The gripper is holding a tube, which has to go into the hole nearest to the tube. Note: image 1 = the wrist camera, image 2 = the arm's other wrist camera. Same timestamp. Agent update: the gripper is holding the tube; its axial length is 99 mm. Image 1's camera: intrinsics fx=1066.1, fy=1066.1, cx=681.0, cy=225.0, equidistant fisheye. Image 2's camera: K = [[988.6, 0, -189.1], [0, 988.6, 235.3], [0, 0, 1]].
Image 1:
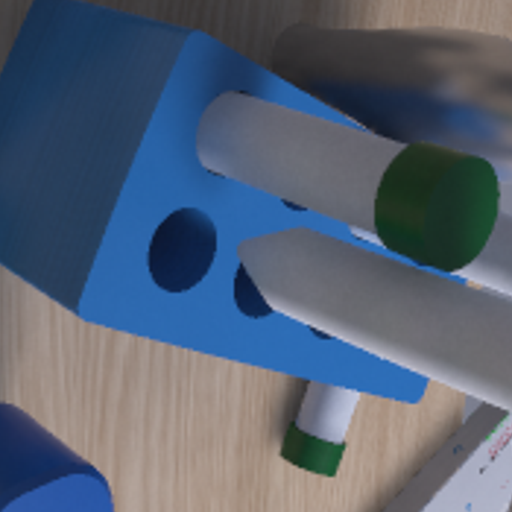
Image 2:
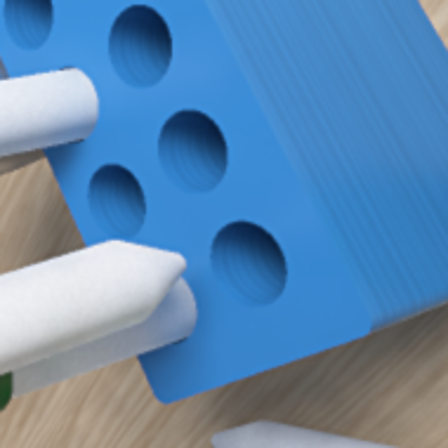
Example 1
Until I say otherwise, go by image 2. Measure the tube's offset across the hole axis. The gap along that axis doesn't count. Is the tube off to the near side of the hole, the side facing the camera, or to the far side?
far

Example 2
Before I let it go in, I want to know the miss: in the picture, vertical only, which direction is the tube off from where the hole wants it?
Up

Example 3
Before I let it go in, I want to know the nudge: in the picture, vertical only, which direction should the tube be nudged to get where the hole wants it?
Down

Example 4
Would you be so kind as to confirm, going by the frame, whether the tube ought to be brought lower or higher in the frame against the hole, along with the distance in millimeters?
Lower, 3.8 mm
